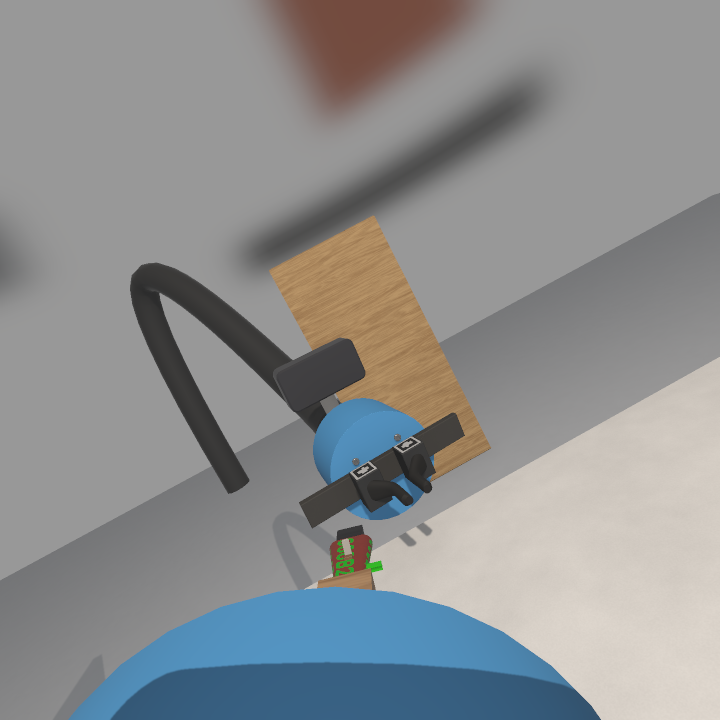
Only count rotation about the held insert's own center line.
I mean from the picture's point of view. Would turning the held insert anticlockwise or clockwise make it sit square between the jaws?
Clockwise

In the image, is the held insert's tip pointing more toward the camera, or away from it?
Away

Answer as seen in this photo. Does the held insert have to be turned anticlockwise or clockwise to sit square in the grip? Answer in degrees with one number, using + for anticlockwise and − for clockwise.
-13.3

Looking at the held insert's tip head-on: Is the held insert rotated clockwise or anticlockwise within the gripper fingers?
Clockwise
